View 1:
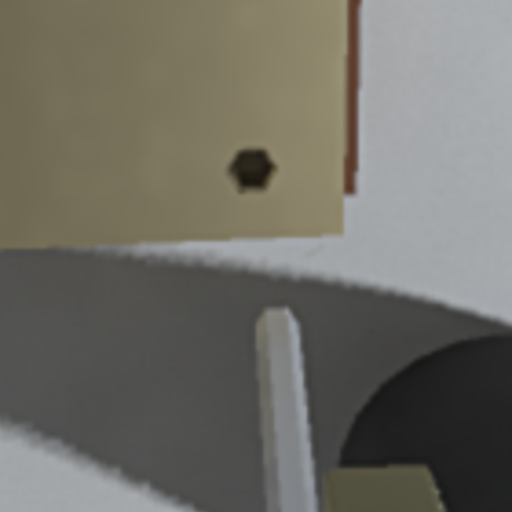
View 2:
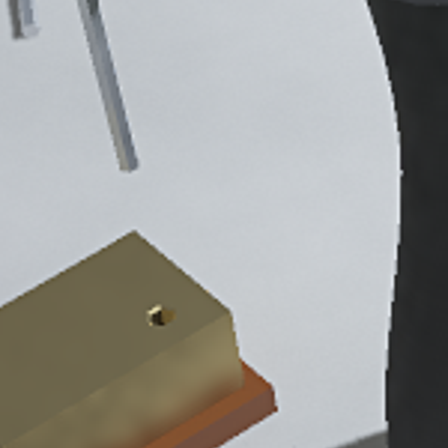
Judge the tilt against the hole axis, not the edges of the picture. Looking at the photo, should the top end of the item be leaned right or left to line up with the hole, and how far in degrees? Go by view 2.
Right, 2°
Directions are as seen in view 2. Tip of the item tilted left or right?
Right
